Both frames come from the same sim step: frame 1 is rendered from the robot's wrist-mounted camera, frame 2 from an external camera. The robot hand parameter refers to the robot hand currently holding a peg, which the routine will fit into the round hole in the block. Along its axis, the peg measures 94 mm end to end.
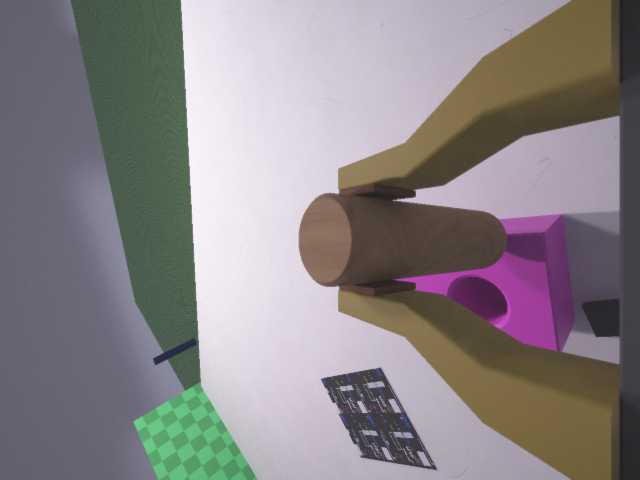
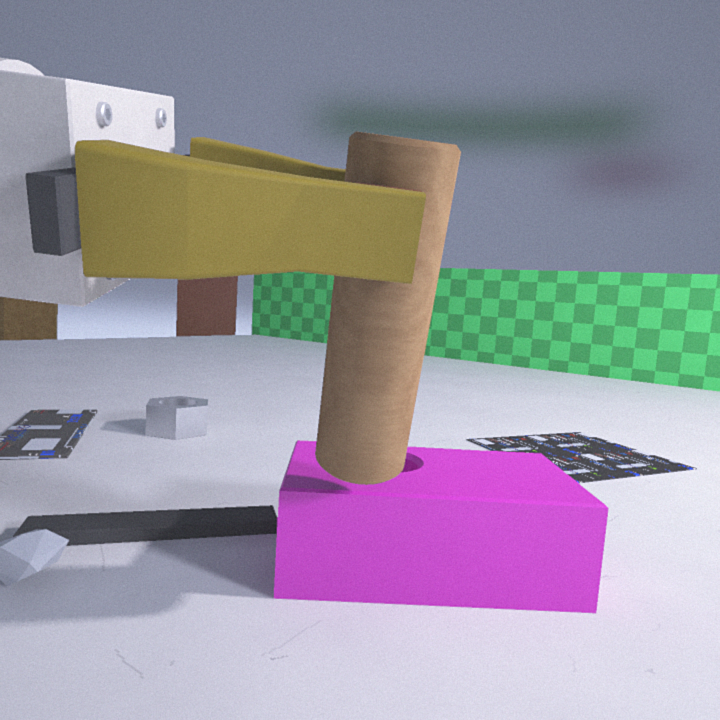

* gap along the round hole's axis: 10.4 mm
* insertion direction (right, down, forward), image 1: [0.72, -0.28, 0.64]
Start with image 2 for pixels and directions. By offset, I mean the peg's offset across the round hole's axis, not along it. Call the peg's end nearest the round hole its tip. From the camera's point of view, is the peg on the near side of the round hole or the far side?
The near side.
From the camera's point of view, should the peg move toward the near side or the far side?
Toward the far side.
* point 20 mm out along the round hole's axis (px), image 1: (460, 319)
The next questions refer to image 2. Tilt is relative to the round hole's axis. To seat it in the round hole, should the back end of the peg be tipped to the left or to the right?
left
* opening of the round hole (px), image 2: (380, 459)
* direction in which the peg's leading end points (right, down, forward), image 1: [0.79, 0.00, 0.61]
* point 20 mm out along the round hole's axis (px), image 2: (384, 407)
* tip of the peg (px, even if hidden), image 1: (476, 239)
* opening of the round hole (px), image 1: (476, 303)
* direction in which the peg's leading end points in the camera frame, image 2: [-0.12, 0.92, 0.38]
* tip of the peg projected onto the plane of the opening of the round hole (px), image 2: (357, 492)
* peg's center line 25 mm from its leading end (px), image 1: (448, 239)
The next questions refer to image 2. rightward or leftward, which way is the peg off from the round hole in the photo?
leftward
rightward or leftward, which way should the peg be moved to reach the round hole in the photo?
rightward
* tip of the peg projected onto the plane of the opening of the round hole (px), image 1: (485, 234)
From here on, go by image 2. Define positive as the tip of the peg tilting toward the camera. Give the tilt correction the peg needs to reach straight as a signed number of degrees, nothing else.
16
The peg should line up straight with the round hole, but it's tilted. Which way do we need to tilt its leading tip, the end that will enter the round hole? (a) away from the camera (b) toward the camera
b
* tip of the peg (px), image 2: (359, 460)
